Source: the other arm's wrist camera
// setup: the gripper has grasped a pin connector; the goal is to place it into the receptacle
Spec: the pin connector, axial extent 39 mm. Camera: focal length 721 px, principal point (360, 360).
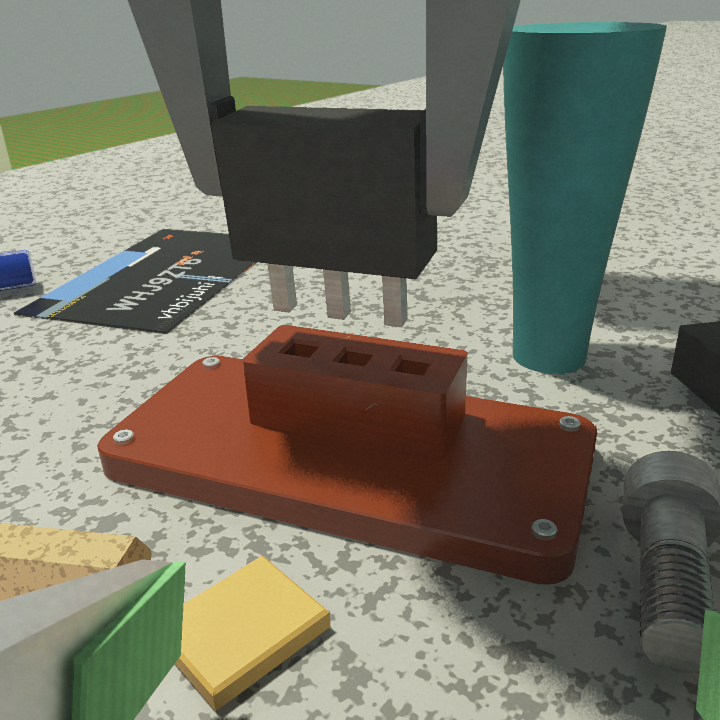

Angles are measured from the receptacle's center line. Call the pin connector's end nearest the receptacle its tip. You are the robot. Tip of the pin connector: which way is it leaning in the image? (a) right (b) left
a
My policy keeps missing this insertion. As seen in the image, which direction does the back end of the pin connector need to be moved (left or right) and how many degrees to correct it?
Right, 2 degrees
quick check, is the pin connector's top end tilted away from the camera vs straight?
no
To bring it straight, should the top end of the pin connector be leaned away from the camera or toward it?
Lean it 3 degrees away from the camera.
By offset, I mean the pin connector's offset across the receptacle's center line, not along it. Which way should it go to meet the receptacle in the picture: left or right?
Right
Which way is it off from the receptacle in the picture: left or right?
Left
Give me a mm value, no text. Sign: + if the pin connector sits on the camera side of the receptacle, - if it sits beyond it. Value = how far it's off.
-3.5
